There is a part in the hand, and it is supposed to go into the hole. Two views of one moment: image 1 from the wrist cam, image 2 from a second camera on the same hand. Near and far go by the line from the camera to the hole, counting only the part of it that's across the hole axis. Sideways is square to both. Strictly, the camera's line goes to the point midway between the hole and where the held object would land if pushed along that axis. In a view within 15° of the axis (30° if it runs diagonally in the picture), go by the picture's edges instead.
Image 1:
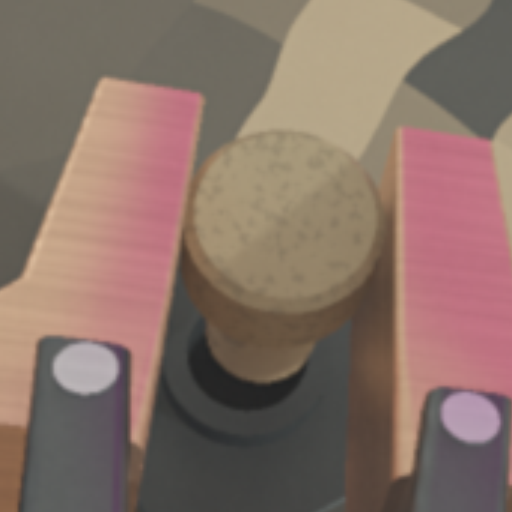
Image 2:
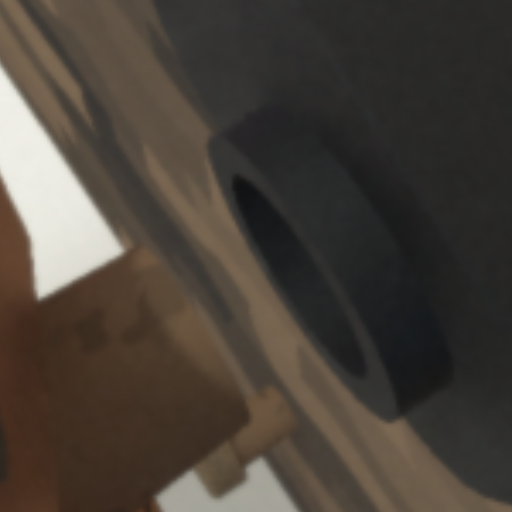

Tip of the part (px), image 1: [261, 329]
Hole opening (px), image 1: [248, 352]
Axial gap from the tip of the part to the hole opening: 7.3 mm
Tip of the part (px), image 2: [193, 331]
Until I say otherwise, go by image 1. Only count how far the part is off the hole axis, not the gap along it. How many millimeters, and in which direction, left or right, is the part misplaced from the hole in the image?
0.8 mm, right
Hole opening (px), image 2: [296, 275]
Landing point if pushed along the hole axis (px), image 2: [294, 267]
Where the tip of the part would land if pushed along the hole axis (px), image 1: [255, 354]
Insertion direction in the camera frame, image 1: [-0.21, 0.52, 0.83]
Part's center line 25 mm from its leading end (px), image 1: [284, 224]
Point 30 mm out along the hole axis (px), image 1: [277, 232]
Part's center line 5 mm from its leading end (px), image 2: [123, 377]
